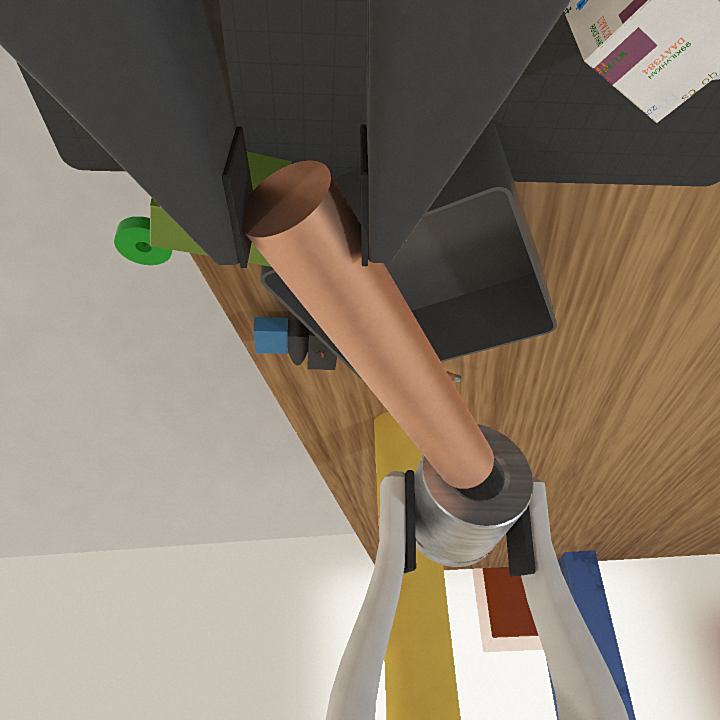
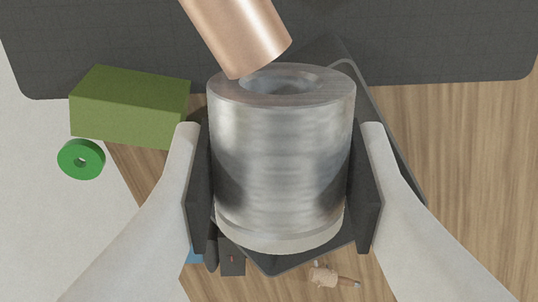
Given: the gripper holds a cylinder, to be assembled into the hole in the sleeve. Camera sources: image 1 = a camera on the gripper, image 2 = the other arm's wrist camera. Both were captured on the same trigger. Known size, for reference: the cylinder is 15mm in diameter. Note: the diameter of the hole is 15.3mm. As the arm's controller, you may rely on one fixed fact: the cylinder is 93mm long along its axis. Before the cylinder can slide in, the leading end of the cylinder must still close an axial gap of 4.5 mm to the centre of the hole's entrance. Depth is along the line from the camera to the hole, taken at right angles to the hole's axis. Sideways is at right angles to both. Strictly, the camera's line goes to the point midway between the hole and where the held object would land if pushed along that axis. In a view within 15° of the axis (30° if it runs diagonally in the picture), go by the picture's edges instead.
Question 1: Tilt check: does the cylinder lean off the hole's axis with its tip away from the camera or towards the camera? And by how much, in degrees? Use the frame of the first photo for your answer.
away, 18°
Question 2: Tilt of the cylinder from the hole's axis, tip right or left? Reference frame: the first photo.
right
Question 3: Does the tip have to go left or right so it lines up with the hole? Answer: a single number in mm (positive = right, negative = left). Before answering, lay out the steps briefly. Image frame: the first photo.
Tip at [465, 461], hole at [477, 471]
Gap along the axis ≈ 4.5 mm
Pushed straight in, it lands at [461, 468]
Its miss has a component of 15.8 px left
Scale that way ≈ 3.86 px/mm
Offset = 15.8 / 3.86 = 4.1 mm
Answer: 4.1
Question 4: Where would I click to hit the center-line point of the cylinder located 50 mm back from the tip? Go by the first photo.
[395, 359]
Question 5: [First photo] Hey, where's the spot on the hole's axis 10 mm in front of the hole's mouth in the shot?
[488, 454]
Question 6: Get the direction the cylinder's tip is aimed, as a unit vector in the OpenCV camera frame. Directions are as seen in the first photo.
[0.42, 0.53, 0.74]
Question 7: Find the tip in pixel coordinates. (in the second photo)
[259, 58]
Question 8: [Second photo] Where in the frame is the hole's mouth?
[281, 80]
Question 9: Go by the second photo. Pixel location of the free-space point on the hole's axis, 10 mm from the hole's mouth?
[281, 31]
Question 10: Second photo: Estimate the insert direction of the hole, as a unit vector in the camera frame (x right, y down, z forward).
[0.00, 0.89, 0.45]
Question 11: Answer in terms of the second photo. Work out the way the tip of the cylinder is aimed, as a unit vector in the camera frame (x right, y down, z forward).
[0.50, 0.77, 0.41]
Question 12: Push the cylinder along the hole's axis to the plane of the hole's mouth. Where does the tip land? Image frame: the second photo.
[259, 79]
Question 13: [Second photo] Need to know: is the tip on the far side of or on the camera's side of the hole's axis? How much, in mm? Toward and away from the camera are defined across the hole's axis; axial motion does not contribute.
far side, 0.7 mm
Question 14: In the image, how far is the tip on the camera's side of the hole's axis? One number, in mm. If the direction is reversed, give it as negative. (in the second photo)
-0.7
